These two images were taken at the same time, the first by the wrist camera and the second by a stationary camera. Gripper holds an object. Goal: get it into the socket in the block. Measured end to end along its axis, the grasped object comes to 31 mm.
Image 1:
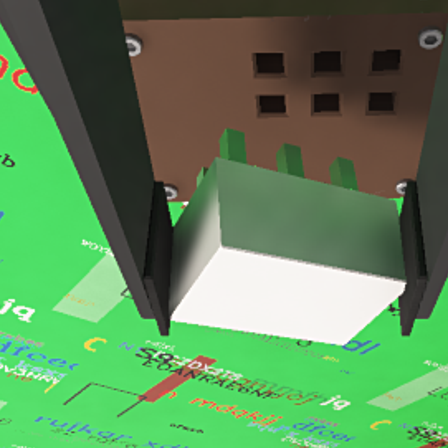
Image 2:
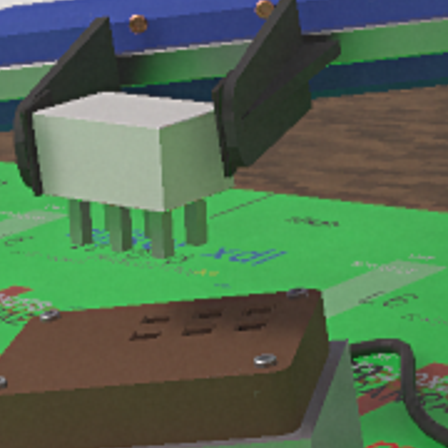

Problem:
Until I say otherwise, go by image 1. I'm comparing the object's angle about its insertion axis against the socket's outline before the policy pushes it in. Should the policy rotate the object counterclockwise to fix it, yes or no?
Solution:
Yes.
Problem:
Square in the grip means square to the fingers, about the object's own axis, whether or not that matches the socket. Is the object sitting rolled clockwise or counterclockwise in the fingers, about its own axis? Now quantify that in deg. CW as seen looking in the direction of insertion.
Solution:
26.4 degrees clockwise
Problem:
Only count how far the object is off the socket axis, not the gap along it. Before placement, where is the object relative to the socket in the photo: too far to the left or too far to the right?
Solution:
It's too far to the left.
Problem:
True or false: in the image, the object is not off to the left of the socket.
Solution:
False
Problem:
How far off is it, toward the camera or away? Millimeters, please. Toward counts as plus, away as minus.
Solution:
-2.7 mm
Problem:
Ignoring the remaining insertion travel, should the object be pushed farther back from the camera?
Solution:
No.
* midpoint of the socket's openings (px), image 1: (327, 85)
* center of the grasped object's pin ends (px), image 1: (274, 169)
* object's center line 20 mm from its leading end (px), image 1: (284, 251)
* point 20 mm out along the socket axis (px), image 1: (330, 157)
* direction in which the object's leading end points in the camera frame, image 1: [-0.09, -0.82, 0.56]
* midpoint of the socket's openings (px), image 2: (203, 321)
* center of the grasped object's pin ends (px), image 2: (139, 243)
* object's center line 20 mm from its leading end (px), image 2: (133, 156)
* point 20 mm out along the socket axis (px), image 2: (189, 236)
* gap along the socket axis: 20.4 mm
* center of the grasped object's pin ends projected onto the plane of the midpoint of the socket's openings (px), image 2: (152, 329)
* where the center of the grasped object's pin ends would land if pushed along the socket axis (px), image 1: (275, 95)
